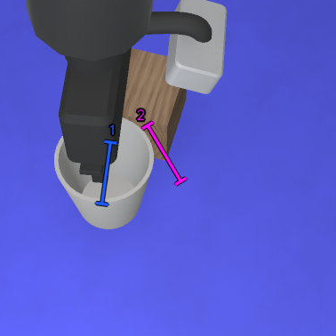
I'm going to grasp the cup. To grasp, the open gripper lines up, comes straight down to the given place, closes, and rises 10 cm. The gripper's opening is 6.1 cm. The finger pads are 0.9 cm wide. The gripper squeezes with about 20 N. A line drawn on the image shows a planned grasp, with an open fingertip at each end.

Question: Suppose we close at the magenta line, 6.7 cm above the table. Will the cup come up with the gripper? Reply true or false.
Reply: false
